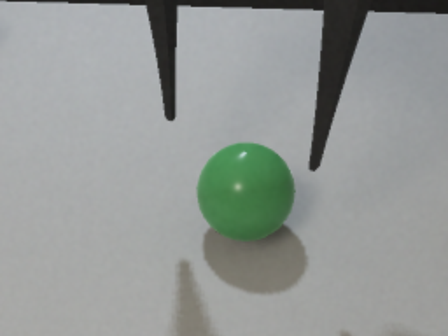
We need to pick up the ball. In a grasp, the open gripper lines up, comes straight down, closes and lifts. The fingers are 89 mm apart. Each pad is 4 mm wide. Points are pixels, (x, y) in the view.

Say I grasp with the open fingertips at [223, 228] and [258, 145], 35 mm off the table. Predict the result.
It's held firmly, and lifts cleanly.
